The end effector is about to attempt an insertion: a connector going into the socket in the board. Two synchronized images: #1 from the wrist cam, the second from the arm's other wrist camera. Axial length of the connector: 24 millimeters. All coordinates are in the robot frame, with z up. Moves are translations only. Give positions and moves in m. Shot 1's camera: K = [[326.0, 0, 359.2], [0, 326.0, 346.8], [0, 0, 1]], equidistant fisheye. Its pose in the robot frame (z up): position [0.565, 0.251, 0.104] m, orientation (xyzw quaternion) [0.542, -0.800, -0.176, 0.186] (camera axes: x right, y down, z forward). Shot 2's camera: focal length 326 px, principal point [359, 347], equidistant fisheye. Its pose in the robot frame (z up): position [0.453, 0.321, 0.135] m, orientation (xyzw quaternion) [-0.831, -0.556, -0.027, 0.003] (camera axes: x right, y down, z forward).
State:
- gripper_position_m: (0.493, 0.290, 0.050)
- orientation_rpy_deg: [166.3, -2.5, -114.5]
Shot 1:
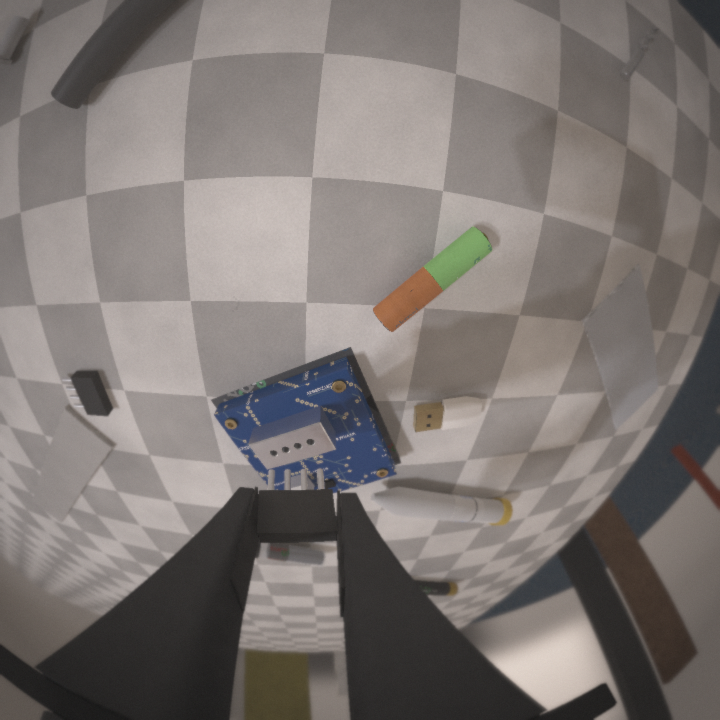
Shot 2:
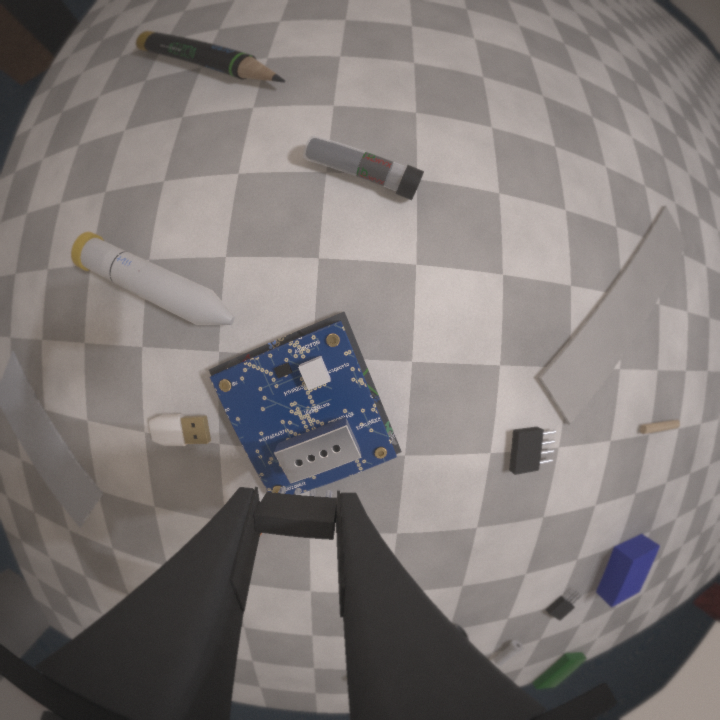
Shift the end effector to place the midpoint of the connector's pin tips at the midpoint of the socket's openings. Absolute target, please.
(0.488, 0.295, 0.034)

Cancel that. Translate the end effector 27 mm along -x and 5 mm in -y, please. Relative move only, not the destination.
(-0.027, -0.005, 0.000)
